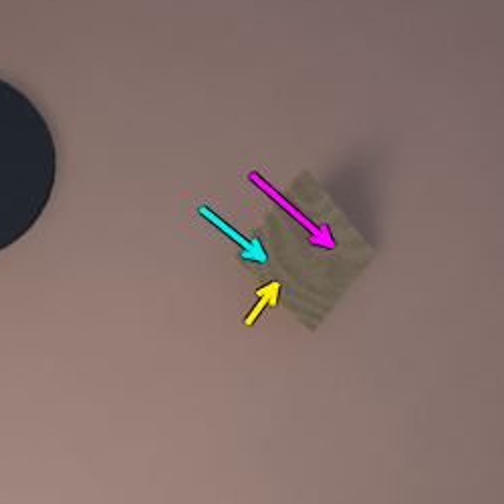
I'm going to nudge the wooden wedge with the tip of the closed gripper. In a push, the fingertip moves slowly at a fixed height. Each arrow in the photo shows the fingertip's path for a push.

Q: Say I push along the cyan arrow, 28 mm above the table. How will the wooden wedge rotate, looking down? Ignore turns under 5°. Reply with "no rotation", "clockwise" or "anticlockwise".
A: anticlockwise
